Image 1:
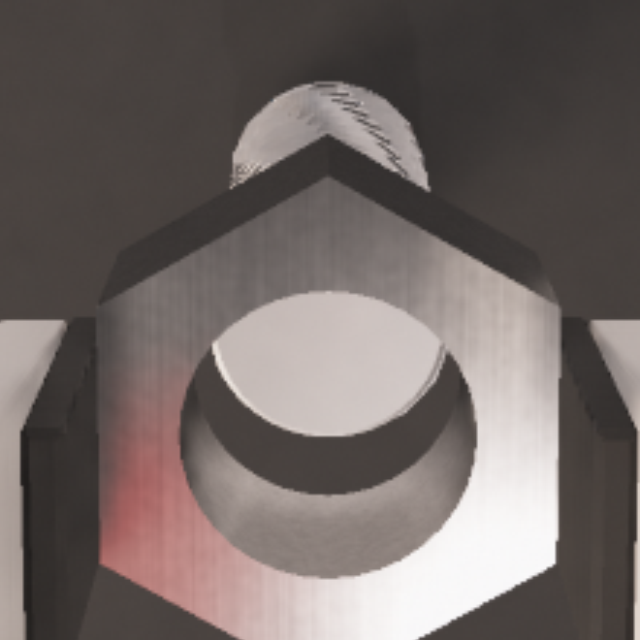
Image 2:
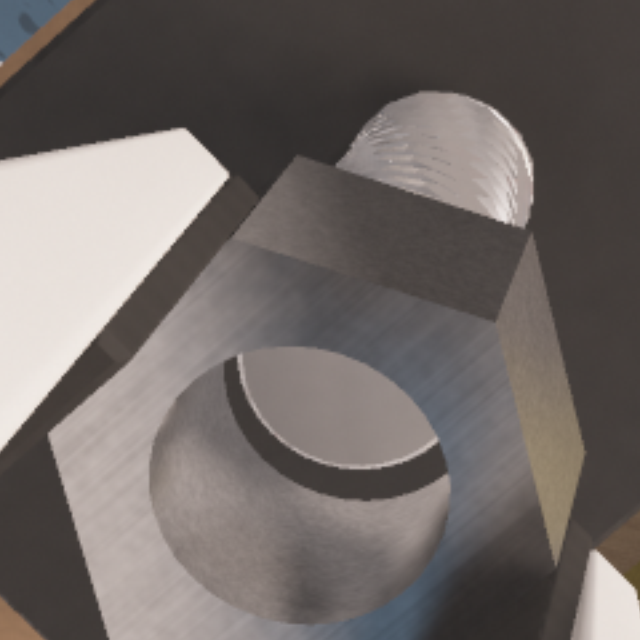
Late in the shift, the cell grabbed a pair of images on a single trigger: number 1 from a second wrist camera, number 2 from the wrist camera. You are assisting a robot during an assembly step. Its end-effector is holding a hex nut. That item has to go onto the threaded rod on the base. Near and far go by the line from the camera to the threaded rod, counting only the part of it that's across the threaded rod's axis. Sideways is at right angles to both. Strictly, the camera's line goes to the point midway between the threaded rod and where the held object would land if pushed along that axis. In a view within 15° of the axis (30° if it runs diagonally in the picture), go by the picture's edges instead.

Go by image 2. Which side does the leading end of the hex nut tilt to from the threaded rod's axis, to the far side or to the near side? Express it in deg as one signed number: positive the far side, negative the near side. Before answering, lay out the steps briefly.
If it were straight, the hex nut would be seen about 25° from end-on
It's seen about 29° from end-on
Its back end leans 29 - 25 = 4° to the far side, so its leading end points to the near side
So: -4
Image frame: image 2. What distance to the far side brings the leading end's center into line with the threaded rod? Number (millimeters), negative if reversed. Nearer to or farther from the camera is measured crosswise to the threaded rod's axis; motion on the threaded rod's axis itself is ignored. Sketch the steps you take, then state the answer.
Image 2: leading end at [357, 377], threaded rod at [356, 359]
Image 1: leading end at [327, 367], threaded rod at [328, 327]
Let g be the gap along the axis, d the offset away from image 2's camera, and s the offset to the right in image 2
s ≈ 0.5 mm
In image 2 it looks 0.9 mm out along the axis: 0.42 g + 0.91 d = 0.9
In image 1 it looks 2.5 mm out along the axis: 0.33 g - 0.87 d + 0.37 s = 2.5
Solving: g = 4.3 mm, d = -1.0 mm
So: +1.0
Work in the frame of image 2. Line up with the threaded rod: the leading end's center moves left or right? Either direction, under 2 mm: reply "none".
none
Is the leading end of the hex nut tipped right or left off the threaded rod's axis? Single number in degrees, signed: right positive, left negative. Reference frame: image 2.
+2
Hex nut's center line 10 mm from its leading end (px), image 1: [327, 416]
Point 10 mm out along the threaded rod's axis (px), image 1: [328, 382]
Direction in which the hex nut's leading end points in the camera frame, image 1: [0.00, -0.15, 0.99]
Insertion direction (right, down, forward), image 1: [0.00, -0.22, 0.98]
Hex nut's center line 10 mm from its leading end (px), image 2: [316, 455]
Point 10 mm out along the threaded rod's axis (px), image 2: [325, 426]
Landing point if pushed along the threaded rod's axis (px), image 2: [370, 349]
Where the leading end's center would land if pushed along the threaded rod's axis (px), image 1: [327, 343]
